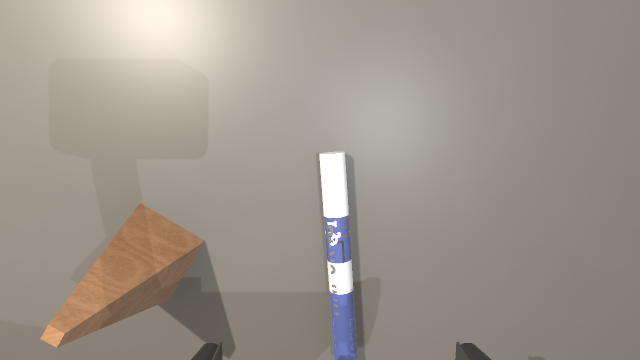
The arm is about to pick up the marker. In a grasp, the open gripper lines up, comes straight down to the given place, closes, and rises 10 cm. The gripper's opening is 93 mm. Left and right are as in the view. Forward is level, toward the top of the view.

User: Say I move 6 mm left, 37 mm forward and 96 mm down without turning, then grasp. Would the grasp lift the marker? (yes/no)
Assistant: no

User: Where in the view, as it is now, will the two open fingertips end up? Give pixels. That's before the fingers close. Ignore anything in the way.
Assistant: [247, 210] and [395, 211]

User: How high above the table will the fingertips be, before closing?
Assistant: 13 mm
